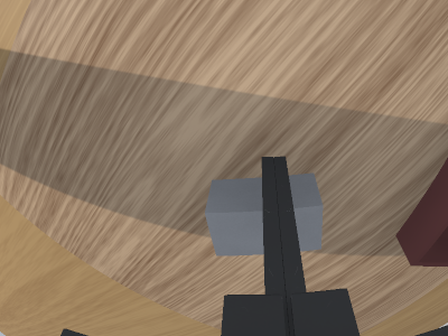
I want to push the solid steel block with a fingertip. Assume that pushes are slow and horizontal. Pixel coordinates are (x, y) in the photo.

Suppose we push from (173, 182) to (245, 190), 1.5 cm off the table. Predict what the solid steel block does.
It slides along with almost no turn.
